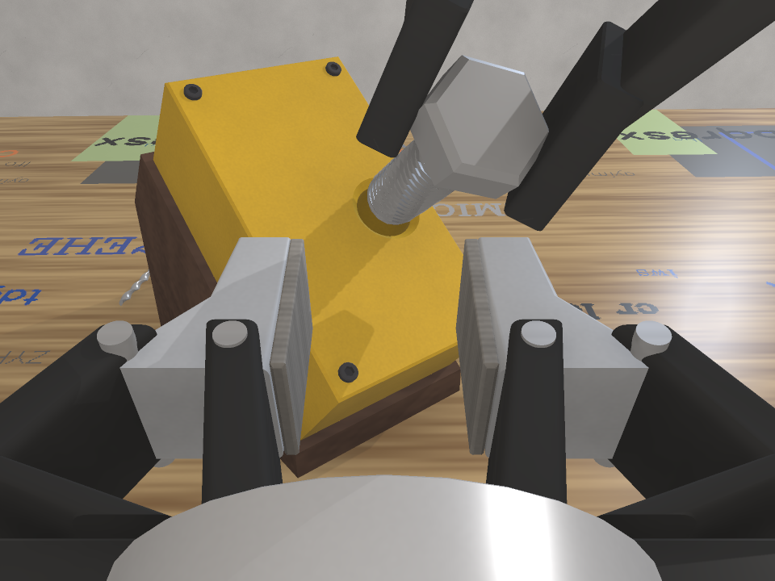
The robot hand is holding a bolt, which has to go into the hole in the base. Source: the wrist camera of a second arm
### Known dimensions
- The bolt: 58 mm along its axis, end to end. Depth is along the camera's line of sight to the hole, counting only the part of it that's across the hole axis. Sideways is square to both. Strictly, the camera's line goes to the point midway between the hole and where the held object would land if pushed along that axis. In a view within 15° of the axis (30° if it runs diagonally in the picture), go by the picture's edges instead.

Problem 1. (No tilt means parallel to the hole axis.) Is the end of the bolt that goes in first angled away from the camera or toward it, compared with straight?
away
